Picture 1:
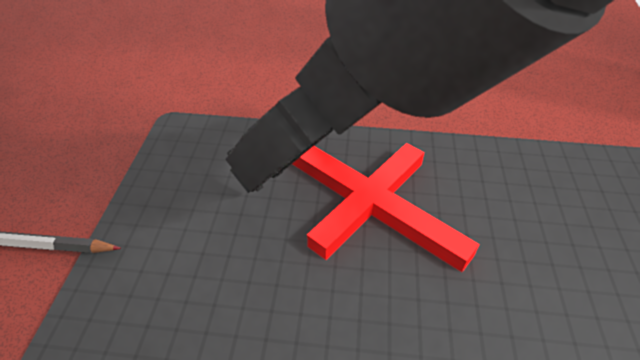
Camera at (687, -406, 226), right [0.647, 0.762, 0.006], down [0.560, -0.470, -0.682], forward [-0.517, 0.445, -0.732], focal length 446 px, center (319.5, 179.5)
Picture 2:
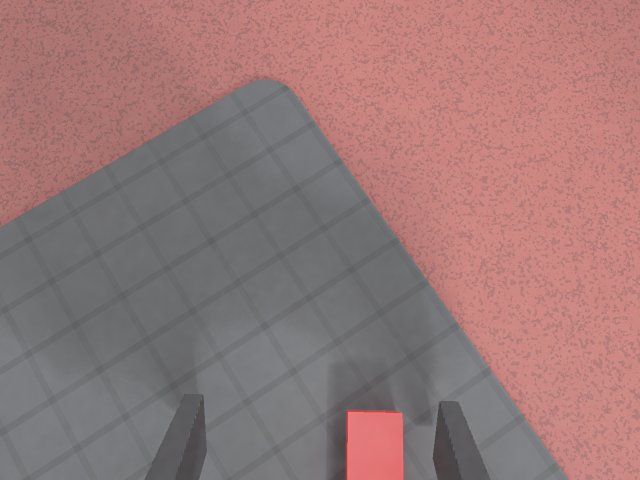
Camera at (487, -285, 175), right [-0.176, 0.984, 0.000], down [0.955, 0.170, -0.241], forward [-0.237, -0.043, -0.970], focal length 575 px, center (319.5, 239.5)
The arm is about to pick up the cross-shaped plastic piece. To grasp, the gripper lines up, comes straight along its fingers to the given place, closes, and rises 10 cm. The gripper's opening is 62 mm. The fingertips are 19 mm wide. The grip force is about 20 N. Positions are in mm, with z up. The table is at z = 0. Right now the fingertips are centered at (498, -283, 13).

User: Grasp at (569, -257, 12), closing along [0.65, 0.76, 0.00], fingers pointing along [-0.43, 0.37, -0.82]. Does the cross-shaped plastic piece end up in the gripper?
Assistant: No.
